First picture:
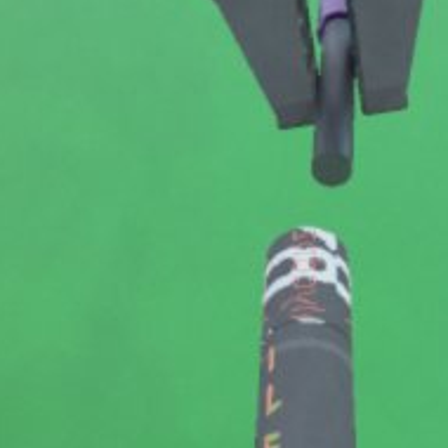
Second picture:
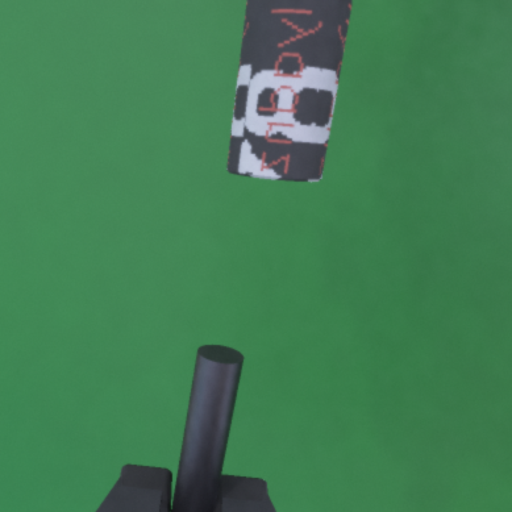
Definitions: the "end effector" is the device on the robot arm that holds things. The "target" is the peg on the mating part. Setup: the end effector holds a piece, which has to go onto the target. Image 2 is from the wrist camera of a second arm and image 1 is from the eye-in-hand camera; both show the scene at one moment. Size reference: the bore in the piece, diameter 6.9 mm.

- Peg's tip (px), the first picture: (331, 169)
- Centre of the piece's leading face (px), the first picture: (307, 260)
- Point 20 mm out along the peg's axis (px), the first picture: (327, 248)
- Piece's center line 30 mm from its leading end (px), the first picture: (305, 423)
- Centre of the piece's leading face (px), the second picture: (273, 176)
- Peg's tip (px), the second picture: (220, 353)
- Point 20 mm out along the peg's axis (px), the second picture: (246, 207)
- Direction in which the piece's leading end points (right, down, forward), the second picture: [-0.08, 0.94, 0.32]
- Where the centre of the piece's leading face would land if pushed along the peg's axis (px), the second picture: (237, 360)
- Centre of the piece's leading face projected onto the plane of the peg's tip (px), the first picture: (315, 163)

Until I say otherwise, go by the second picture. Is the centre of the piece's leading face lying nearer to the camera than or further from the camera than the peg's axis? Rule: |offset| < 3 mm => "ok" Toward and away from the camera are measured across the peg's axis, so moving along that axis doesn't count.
ok

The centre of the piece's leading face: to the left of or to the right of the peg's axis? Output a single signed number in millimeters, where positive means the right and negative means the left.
2.4

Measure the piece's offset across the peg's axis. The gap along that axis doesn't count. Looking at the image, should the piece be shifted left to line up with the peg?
Yes

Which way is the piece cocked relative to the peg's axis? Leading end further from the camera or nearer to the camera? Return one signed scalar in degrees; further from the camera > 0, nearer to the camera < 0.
0

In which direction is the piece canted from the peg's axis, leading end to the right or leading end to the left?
Right

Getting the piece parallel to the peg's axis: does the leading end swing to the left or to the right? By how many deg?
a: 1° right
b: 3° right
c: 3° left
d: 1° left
c
